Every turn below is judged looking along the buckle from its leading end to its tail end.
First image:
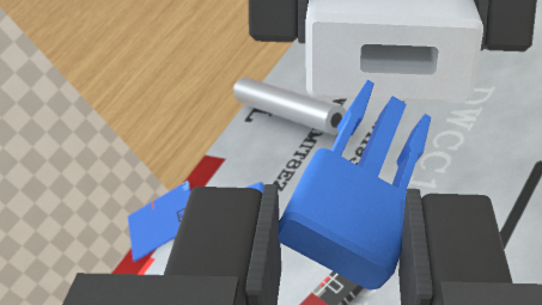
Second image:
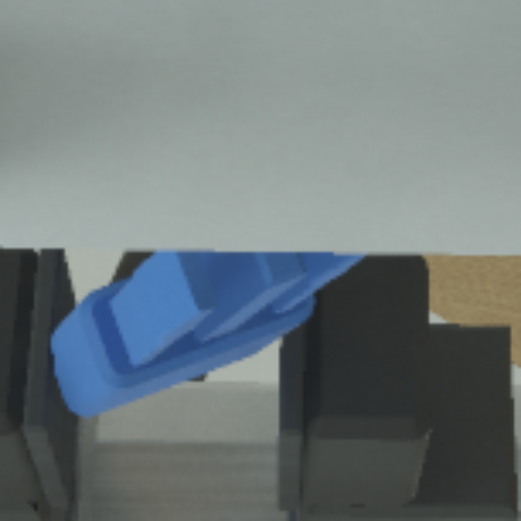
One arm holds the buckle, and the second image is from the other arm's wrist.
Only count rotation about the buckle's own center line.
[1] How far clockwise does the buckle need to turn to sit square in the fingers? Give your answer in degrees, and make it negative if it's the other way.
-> 23
